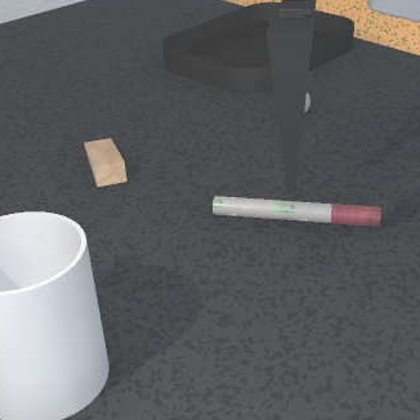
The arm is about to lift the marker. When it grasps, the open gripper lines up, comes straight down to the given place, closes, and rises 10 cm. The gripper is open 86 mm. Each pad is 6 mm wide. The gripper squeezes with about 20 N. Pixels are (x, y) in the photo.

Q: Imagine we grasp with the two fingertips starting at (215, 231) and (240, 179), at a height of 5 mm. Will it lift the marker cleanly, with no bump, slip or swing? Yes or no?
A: Yes
